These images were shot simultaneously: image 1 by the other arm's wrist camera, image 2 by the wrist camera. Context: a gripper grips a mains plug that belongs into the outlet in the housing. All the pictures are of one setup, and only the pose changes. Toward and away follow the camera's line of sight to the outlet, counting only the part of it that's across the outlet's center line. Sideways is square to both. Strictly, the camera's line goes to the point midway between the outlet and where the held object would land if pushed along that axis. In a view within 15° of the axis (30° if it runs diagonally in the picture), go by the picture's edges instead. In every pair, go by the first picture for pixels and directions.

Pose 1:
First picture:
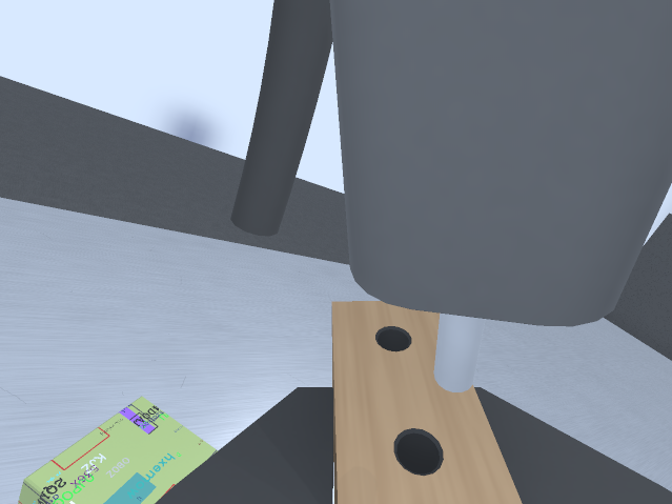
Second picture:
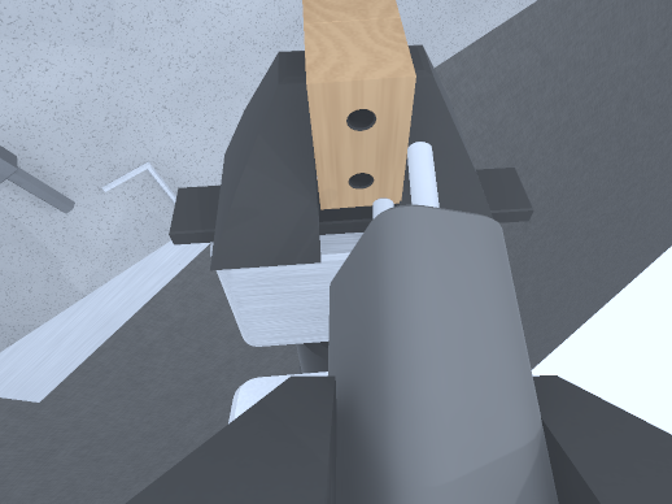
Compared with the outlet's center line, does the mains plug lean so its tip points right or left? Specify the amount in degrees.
3.2° right
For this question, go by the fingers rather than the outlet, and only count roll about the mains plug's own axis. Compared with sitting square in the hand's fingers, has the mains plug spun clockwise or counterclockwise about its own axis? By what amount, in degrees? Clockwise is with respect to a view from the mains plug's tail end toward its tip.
17.1° clockwise
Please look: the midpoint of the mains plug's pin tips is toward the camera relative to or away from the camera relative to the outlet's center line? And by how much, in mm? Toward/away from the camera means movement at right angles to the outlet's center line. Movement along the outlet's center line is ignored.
4.9 mm away
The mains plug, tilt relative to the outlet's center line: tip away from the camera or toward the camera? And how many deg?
5.4° away

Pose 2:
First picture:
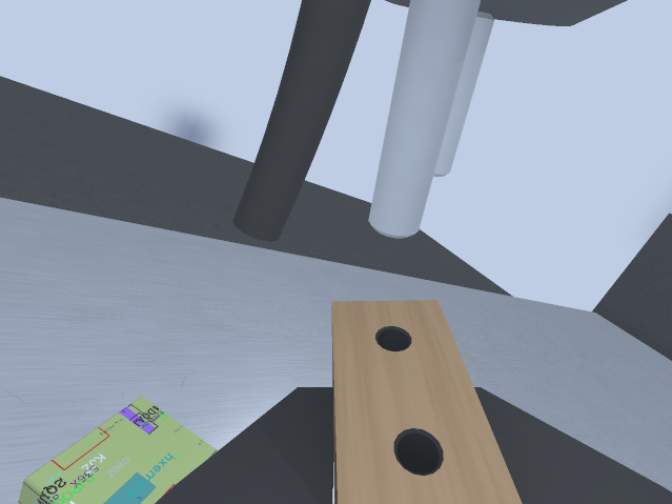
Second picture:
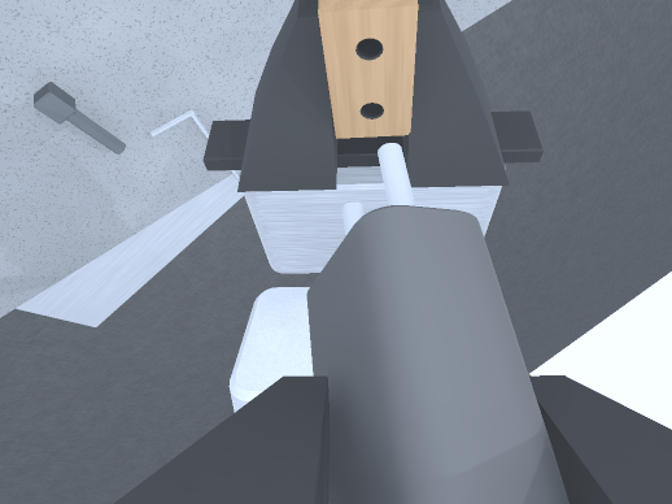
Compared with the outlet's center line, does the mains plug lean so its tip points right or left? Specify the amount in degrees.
6.9° left
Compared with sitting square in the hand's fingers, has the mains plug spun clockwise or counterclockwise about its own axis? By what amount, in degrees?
21.2° clockwise
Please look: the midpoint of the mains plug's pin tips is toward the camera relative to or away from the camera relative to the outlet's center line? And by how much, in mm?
1.3 mm away
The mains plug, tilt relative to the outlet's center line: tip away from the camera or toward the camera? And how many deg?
1.8° toward

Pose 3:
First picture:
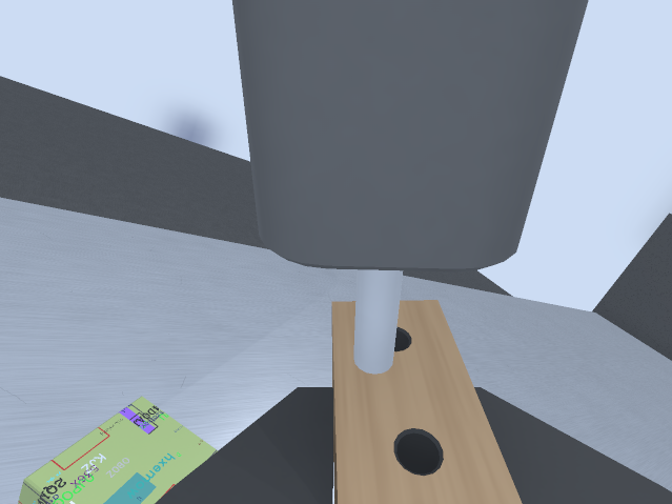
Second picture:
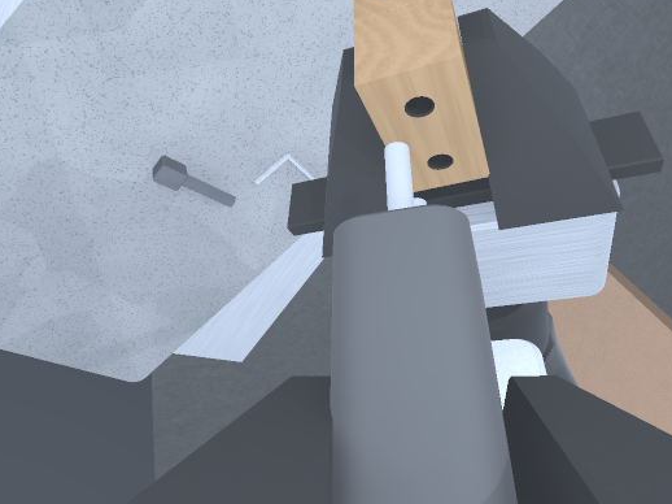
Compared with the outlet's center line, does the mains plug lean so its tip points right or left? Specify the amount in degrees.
0.0°
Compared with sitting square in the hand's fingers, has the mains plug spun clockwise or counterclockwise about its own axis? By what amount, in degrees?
16.4° counterclockwise
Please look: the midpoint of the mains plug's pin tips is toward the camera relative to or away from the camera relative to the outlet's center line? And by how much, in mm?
2.4 mm away
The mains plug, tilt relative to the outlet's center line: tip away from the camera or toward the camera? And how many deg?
0.0°

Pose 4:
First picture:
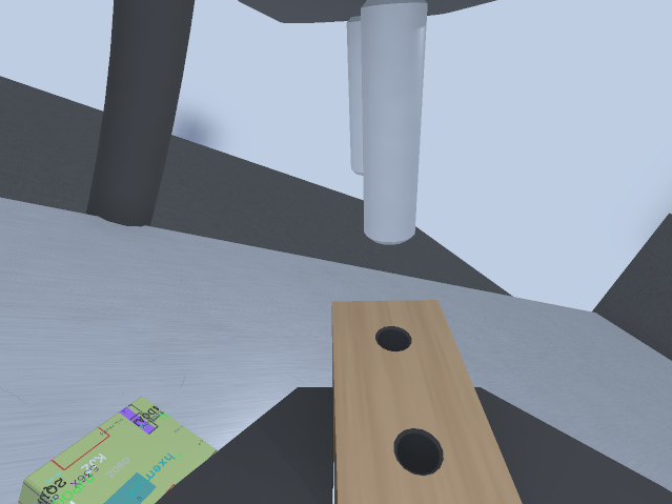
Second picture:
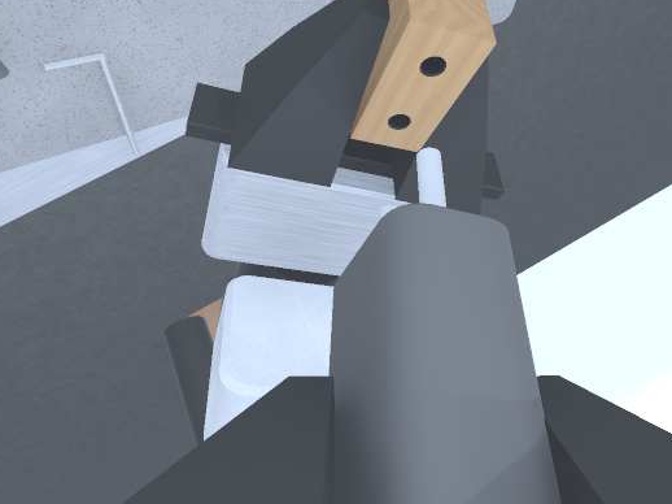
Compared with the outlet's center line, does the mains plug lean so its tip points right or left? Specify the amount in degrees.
3.3° right
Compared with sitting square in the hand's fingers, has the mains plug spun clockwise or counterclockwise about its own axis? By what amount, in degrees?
18.9° clockwise
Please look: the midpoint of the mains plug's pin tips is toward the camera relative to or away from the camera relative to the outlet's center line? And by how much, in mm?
1.2 mm away
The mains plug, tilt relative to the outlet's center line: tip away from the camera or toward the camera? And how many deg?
1.6° toward

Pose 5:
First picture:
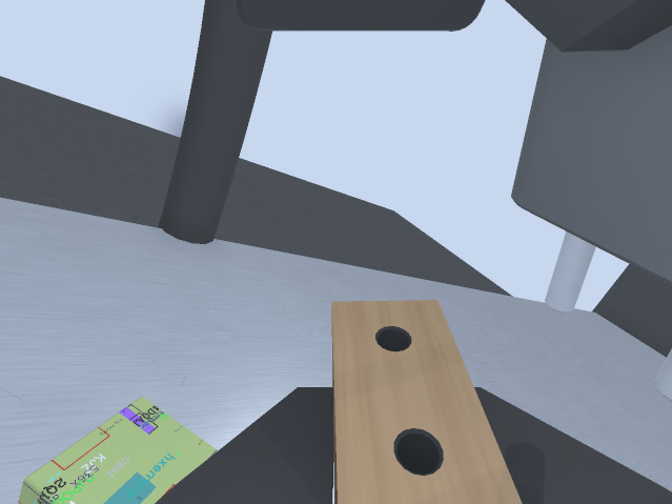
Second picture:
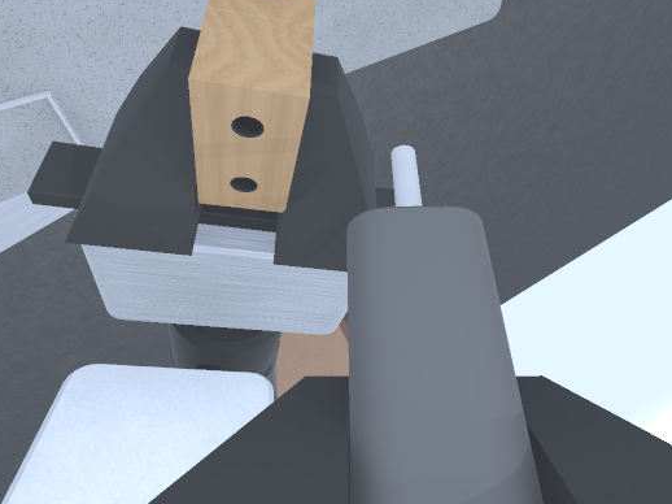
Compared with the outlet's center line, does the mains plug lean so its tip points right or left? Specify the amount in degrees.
1.7° right
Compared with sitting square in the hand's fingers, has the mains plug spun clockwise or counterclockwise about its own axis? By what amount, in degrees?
0.0°
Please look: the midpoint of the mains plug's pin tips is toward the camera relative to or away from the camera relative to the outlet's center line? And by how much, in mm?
20.0 mm away
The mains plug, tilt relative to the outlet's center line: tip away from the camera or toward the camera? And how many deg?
2.8° toward

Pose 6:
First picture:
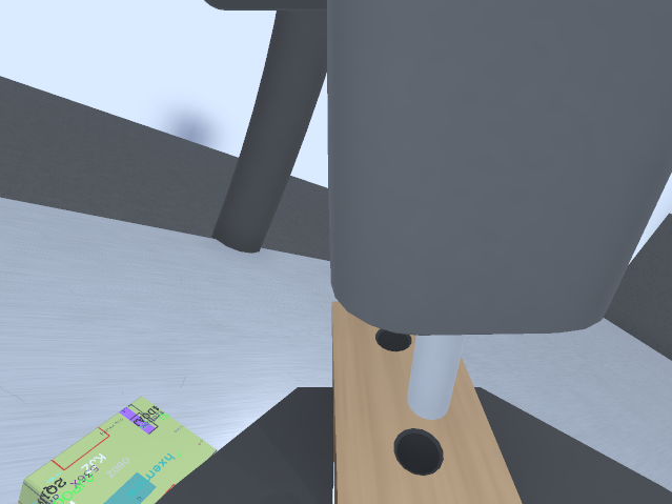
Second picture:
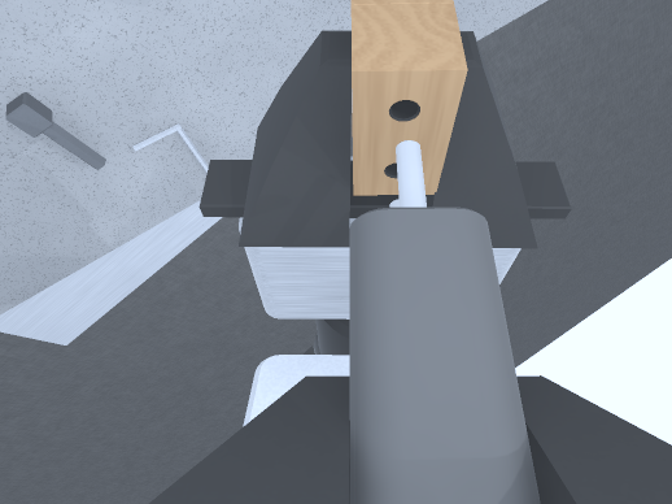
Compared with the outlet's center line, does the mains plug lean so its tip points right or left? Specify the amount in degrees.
0.0°
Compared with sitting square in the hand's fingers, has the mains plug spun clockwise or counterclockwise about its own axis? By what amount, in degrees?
0.0°
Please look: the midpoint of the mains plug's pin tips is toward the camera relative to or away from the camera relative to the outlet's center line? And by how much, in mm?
0.0 mm
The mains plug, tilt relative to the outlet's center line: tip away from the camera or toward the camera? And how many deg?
0.0°
